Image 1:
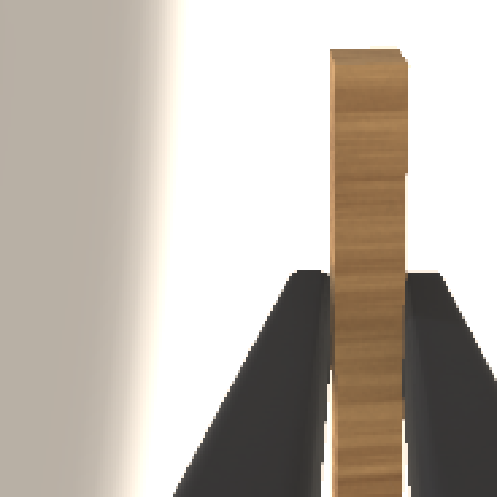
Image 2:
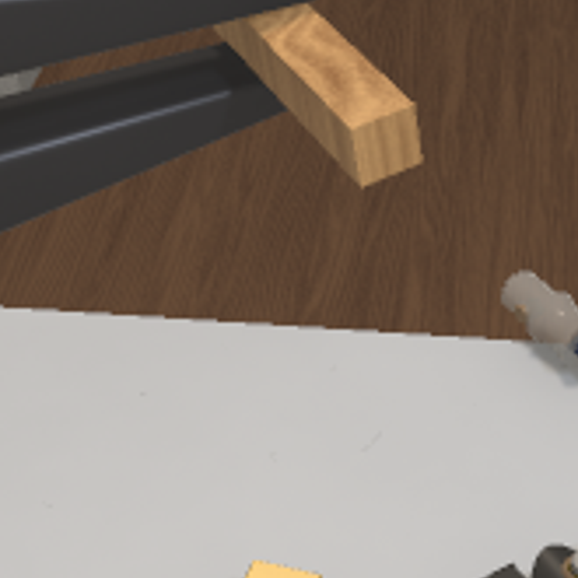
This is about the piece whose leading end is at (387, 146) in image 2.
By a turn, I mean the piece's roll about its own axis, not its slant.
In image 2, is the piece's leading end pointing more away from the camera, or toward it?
Toward

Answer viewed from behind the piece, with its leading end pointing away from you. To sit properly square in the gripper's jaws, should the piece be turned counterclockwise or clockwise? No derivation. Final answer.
Counterclockwise
